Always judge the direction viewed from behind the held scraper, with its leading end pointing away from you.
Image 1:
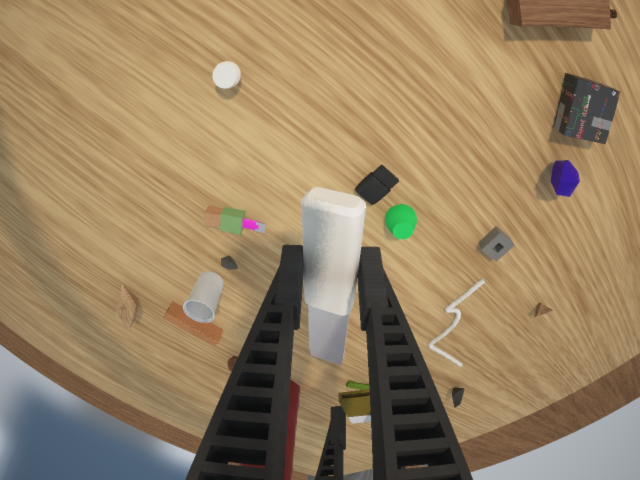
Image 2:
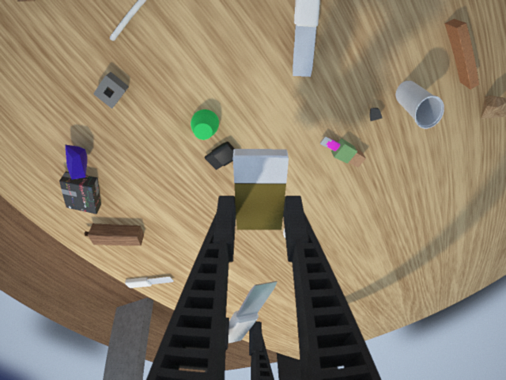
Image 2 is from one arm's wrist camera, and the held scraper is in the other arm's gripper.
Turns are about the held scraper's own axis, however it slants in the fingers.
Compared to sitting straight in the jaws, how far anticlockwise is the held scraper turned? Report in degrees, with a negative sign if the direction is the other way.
-20.6

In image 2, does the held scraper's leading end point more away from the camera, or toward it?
toward
